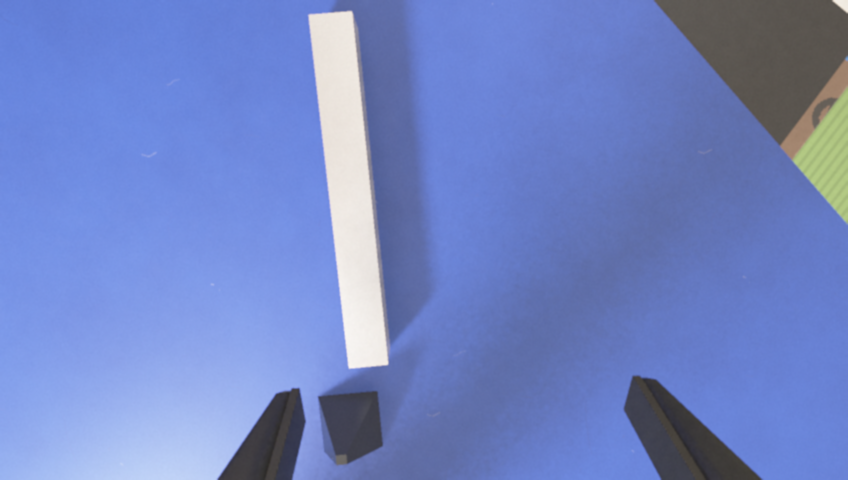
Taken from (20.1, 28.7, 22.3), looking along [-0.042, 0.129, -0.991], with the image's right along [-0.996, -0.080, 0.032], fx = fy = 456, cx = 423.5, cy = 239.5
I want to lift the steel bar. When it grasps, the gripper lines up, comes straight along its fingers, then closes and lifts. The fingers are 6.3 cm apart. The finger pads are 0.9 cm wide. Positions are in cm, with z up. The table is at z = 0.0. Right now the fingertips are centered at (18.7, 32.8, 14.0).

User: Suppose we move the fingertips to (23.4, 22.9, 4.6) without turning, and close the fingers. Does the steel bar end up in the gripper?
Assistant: No.

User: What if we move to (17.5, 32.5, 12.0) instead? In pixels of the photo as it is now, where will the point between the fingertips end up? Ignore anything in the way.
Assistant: (507, 349)

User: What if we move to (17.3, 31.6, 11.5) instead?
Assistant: (514, 307)

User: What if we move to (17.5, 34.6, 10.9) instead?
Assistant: (491, 410)
